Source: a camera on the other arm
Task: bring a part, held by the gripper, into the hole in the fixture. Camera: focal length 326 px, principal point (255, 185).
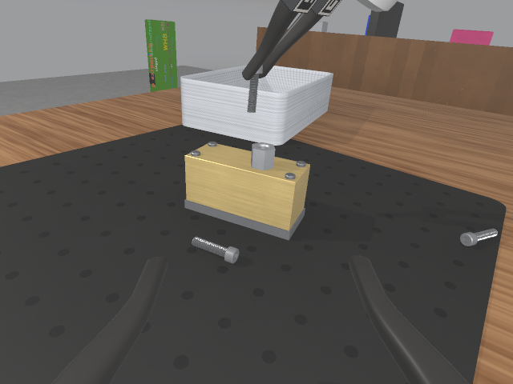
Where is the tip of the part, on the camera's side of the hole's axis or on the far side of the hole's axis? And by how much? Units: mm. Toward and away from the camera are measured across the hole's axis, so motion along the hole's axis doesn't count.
6.9 mm to the far side
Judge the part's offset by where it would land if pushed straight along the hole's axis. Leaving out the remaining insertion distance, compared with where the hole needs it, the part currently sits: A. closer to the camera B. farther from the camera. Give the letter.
B
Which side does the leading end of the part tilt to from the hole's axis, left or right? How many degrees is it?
2° left
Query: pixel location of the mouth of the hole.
(263, 146)
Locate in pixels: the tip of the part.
(251, 112)
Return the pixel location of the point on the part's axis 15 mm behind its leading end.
(253, 88)
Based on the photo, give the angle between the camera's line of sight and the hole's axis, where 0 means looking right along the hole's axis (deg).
70
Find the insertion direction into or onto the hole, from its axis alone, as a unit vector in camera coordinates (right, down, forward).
[-0.06, 0.89, 0.45]
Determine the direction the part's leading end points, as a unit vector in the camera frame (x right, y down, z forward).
[-0.10, 0.92, 0.38]
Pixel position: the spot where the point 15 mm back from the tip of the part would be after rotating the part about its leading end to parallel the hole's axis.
(252, 88)
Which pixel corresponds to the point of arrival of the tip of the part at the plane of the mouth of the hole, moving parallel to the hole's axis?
(249, 142)
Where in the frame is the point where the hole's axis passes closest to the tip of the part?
(265, 115)
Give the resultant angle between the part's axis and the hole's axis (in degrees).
5
